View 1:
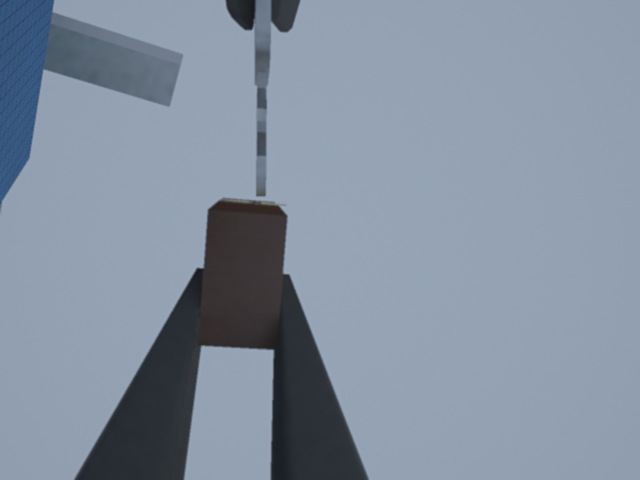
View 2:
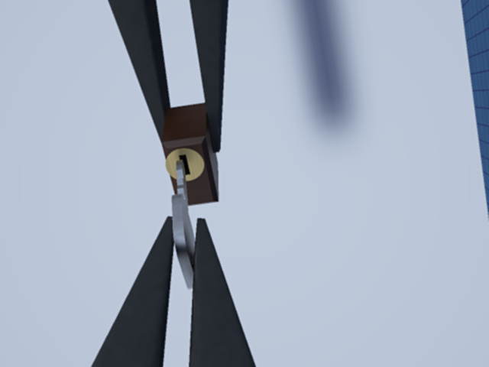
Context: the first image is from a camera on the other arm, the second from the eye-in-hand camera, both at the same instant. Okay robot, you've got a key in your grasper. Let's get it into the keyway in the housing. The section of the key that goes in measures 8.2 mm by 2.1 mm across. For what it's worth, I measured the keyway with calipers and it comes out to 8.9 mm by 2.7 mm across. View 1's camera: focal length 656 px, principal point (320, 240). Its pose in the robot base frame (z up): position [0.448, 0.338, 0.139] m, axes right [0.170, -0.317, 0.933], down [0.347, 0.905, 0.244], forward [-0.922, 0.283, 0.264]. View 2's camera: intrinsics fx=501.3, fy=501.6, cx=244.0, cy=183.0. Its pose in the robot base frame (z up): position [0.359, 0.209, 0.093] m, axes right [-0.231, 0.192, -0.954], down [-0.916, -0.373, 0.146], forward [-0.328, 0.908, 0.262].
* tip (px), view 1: (260, 195)
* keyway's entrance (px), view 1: (254, 202)
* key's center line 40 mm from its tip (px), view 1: (262, 14)
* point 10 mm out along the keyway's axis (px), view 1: (258, 156)
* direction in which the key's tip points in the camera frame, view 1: [0.00, 1.00, -0.05]
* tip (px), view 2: (180, 162)
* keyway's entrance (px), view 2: (184, 164)
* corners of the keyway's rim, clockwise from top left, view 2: (178, 155), (185, 154), (190, 174), (183, 175)
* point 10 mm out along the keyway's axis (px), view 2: (183, 180)
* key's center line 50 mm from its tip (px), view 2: (187, 271)
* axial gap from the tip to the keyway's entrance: 0.002 m
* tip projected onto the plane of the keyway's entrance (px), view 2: (180, 160)
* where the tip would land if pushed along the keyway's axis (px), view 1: (260, 203)

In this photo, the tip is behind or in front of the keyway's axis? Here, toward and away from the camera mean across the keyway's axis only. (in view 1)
in front

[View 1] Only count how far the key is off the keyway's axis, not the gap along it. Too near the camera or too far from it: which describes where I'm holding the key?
Too near the camera.

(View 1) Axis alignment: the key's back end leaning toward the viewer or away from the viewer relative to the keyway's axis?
away

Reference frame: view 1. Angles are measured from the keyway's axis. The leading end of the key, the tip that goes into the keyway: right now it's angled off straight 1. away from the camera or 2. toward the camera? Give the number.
2

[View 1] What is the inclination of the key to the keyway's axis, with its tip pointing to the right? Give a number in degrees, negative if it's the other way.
4.0

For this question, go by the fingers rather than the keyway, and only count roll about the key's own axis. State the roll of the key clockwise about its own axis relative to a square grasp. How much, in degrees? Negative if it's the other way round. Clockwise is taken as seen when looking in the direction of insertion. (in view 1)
-13.9

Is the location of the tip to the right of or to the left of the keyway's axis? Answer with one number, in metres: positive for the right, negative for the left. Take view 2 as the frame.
-0.002

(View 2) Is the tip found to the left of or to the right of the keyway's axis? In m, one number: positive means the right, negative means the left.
-0.002
